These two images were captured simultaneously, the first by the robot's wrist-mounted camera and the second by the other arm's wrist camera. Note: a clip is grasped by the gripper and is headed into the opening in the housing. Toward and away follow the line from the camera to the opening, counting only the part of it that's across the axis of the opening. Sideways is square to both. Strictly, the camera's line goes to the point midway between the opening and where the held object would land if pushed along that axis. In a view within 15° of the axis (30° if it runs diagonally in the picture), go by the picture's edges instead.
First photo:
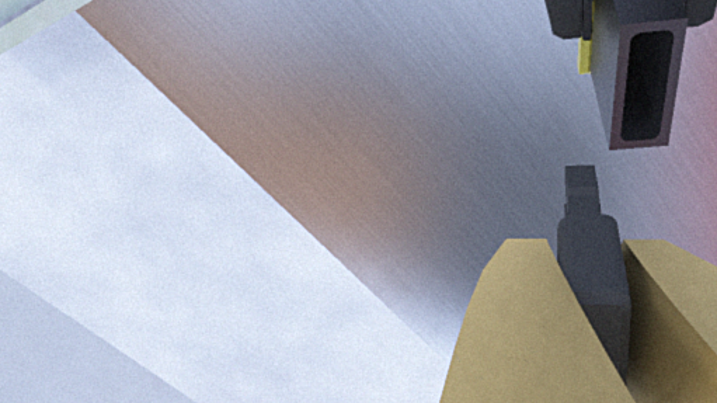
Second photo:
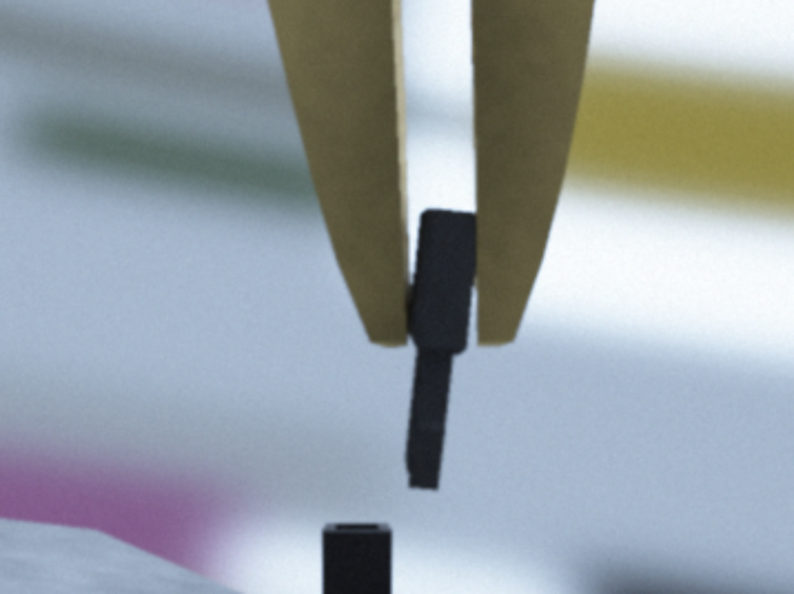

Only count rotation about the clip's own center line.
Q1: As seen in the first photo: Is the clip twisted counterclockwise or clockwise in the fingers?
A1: counterclockwise
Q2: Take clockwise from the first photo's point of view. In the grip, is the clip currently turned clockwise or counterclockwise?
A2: counterclockwise
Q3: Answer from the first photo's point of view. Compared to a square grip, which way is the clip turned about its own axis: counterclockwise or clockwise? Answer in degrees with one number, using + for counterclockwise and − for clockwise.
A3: 5
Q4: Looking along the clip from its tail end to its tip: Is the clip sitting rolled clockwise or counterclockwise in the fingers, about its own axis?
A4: counterclockwise
